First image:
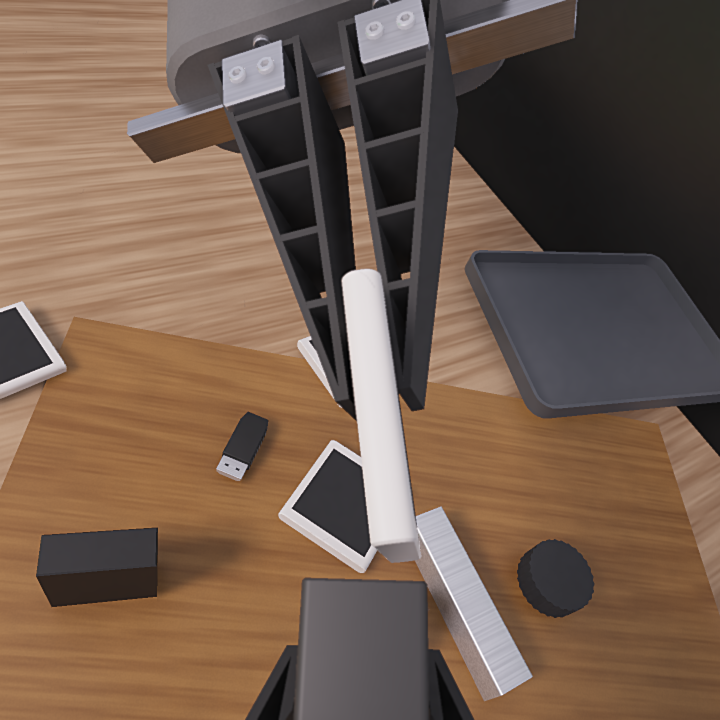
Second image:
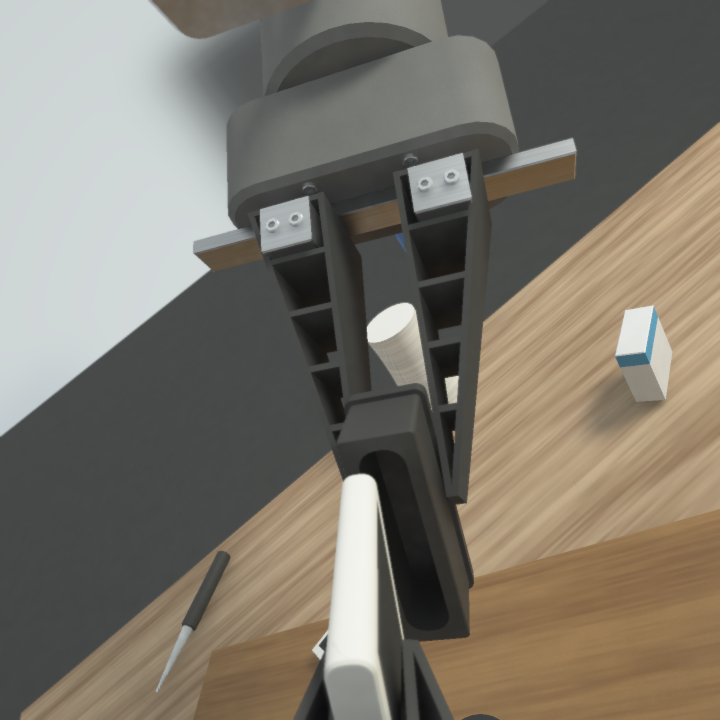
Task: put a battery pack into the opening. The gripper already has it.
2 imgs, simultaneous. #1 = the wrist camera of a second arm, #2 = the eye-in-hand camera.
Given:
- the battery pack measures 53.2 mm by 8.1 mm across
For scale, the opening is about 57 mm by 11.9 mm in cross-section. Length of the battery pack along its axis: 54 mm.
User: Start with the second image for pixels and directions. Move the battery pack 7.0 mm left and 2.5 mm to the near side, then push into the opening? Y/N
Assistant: No. That move goes the wrong way. Swing the battery pack's tail end 7° left and 3° to the far side, pivoting on its leading end. Roll it 6° counterclockwise, as seen from its tail end. Move the battery pack 7.0 mm right and 2.5 mm to the near side. Then guide it straight in.
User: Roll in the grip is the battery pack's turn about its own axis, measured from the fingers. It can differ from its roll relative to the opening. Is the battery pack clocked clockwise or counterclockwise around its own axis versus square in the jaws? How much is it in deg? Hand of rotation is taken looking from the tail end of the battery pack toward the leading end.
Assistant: 9° counterclockwise
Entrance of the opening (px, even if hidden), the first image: [364, 586]
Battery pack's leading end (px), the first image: [400, 554]
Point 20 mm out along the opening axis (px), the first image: [366, 488]
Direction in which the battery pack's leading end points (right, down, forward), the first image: [0.11, 0.92, -0.38]
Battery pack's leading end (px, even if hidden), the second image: [374, 565]
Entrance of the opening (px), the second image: [406, 545]
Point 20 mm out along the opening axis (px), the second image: [398, 604]
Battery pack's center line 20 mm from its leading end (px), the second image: [374, 627]
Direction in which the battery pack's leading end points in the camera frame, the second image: [0.02, -0.34, 0.94]
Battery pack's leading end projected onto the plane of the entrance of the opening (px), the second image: [377, 548]
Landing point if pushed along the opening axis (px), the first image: [400, 587]
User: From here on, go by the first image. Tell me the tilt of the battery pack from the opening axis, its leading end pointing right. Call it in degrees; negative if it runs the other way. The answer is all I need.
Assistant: +8
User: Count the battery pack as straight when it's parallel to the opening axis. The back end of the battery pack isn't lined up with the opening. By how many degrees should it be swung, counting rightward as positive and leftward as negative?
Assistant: +8°
